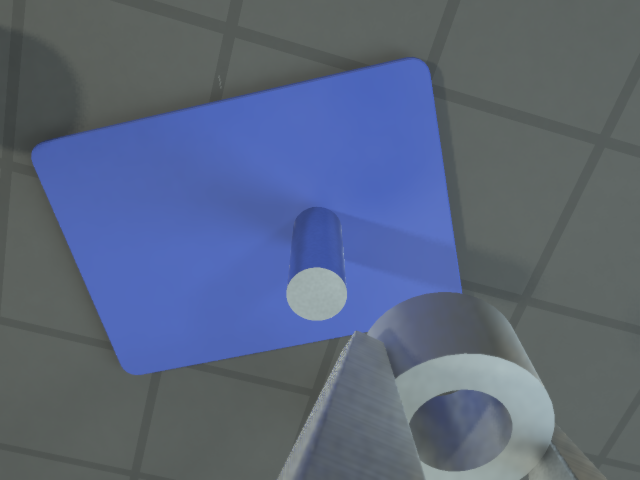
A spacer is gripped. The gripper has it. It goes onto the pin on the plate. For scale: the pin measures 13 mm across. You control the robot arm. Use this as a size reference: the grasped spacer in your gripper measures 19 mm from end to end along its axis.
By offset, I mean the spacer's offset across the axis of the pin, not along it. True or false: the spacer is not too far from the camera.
False
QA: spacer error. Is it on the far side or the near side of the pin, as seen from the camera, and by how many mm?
Far side, 7 mm
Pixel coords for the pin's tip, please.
(316, 294)
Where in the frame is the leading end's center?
(438, 360)
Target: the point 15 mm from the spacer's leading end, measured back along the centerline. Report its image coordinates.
(454, 414)
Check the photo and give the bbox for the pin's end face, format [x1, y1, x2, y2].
[286, 267, 346, 320]
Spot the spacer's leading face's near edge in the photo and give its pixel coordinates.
(431, 292)
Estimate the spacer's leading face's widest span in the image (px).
160 px
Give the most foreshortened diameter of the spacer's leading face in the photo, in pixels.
130 px
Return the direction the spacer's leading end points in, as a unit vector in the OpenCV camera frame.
[0.00, -0.41, 0.91]
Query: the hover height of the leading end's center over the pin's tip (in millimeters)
19 mm
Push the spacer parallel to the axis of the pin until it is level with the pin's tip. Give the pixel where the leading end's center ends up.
(422, 307)
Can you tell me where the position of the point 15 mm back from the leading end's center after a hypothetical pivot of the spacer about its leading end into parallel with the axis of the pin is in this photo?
(454, 414)
